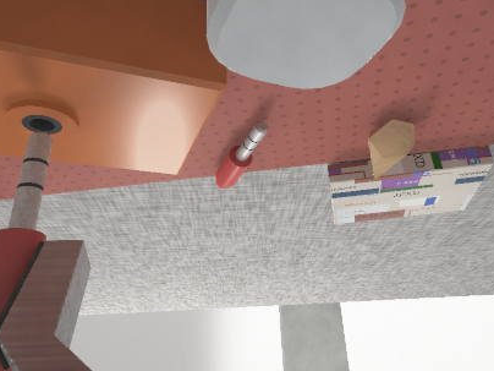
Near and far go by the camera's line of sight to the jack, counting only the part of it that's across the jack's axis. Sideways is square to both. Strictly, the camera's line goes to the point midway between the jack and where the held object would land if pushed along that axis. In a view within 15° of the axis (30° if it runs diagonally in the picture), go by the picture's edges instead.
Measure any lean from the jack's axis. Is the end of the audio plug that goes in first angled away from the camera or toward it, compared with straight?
away
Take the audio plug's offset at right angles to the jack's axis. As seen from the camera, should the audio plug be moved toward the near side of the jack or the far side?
far
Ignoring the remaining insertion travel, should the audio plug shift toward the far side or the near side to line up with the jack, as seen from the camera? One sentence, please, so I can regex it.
It should shift toward the far side.
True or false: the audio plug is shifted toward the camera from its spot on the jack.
True
